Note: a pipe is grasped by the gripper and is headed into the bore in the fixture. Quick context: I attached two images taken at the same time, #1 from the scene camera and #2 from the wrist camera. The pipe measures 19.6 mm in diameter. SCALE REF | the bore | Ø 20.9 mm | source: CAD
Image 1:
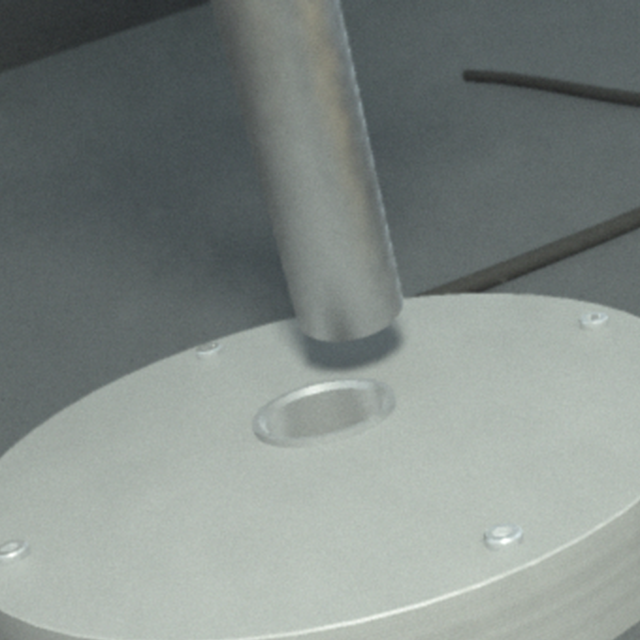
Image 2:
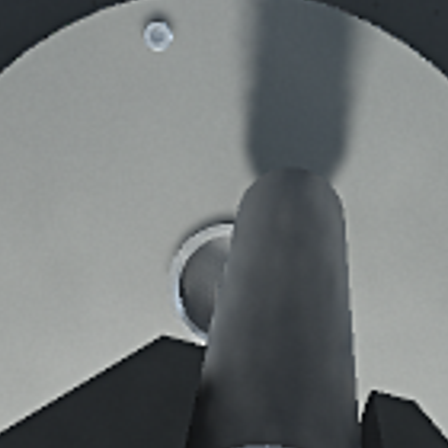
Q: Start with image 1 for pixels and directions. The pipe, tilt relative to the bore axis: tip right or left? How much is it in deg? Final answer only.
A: right, 1°
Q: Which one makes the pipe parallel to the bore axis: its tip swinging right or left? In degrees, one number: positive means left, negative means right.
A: 1
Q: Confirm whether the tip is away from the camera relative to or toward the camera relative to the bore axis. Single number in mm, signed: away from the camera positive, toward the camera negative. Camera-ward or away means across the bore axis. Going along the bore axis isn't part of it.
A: 15.5
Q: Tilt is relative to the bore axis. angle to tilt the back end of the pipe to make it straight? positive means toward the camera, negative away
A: -14°
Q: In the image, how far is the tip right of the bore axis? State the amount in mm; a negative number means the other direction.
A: 8.6
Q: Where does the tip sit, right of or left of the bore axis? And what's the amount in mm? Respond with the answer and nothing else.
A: right, 8.6 mm
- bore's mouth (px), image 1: [323, 407]
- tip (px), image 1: [350, 310]
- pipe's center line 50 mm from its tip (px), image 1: [287, 51]
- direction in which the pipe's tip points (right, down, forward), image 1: [0.17, 0.77, 0.62]
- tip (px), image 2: [290, 220]
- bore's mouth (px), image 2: [232, 289]
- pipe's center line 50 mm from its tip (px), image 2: [282, 324]
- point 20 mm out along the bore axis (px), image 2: [231, 303]
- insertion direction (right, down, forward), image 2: [-0.06, -0.18, 0.98]
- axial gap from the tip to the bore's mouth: 11.2 mm
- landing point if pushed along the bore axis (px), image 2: [288, 216]
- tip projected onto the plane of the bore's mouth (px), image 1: [362, 366]
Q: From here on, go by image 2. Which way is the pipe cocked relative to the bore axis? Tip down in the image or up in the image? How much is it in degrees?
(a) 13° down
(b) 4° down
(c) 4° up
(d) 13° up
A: d
